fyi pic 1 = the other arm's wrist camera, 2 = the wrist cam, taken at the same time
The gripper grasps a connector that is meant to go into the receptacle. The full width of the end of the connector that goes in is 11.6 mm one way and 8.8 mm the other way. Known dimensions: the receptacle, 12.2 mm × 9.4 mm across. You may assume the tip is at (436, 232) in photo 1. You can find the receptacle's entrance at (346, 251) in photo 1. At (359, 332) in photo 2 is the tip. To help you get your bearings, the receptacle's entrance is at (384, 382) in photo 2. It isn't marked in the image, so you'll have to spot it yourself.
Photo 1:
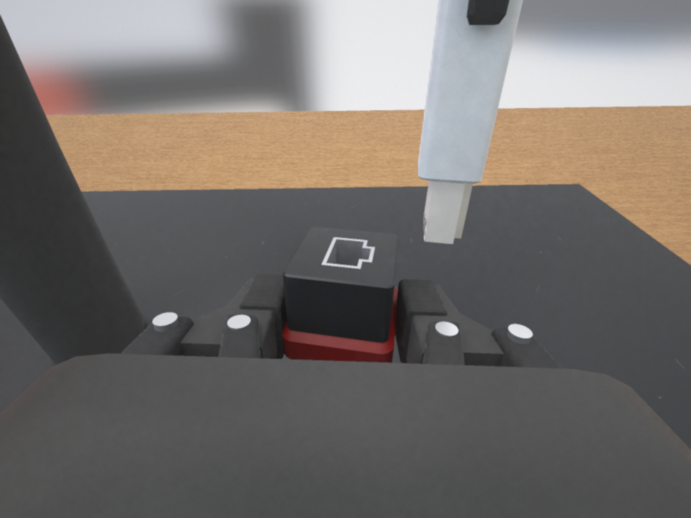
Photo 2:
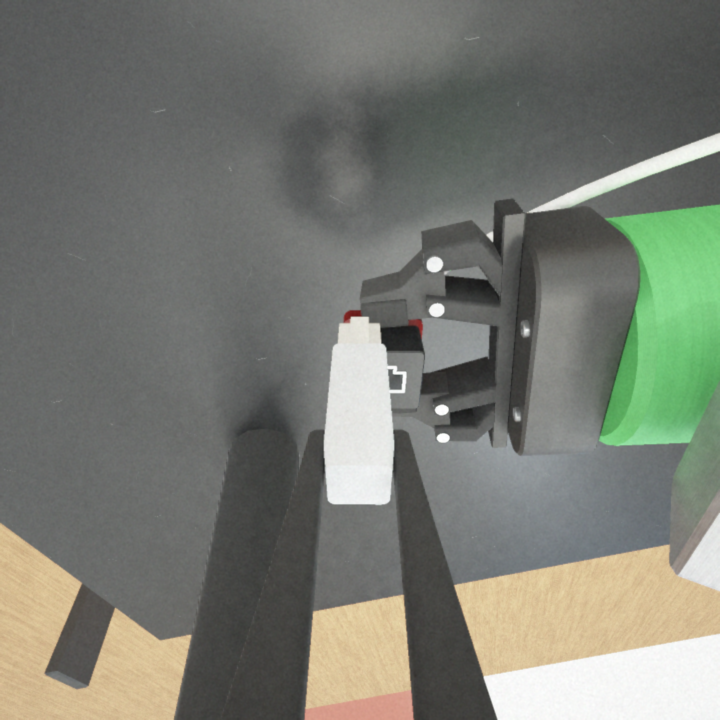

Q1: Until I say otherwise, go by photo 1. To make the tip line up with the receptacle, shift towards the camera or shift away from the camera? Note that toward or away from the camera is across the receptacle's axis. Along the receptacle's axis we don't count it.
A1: towards

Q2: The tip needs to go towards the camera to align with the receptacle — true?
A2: yes

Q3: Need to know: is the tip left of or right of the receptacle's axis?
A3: right
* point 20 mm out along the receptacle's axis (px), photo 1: (347, 170)
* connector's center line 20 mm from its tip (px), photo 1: (451, 151)
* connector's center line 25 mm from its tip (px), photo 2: (359, 387)
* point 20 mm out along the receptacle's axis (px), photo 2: (387, 425)
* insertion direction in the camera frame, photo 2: [0.00, -0.61, 0.80]
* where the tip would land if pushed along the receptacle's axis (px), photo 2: (359, 326)
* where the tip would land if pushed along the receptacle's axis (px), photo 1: (434, 244)

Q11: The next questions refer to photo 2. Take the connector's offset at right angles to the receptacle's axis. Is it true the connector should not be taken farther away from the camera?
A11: No
